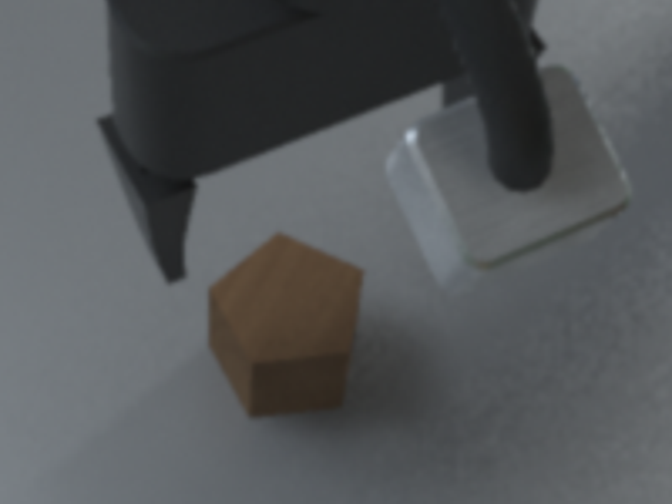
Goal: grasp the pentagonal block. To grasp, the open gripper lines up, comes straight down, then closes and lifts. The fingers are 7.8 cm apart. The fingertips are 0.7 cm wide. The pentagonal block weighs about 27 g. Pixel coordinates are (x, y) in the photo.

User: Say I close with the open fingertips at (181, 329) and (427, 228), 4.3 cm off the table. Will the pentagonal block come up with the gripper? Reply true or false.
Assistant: false
